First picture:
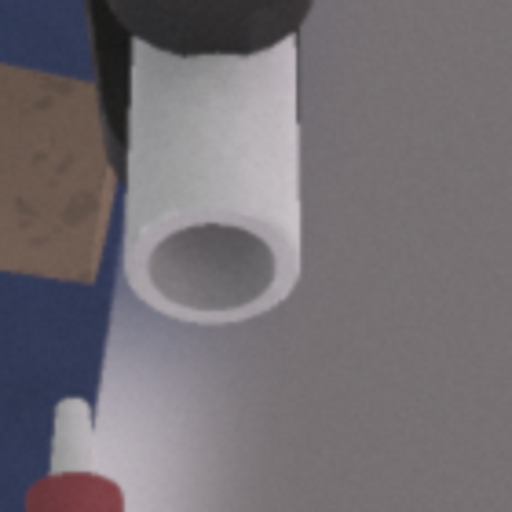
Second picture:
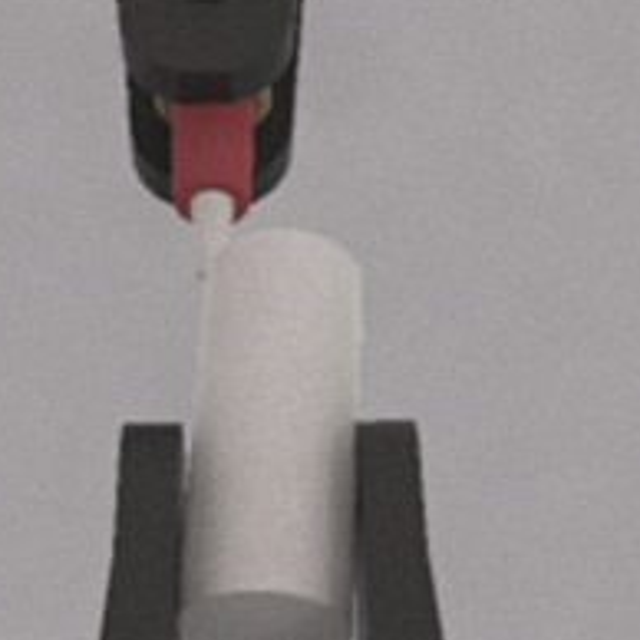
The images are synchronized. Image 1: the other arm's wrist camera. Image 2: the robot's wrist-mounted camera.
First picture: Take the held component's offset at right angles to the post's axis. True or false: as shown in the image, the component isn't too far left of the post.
True
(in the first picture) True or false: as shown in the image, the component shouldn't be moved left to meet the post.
False
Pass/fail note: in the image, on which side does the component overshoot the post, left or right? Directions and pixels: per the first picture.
Right
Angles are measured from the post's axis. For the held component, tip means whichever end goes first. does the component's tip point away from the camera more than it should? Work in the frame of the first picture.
no
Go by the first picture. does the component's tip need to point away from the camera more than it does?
yes
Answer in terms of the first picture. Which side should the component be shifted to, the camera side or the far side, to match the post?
The far side, 5.5 mm.
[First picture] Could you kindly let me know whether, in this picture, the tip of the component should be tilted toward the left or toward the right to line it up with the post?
The tip should be tilted toward the right.
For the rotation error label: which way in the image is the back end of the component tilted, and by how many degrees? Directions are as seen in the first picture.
Right, 4°
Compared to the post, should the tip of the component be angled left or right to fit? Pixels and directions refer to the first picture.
Right.
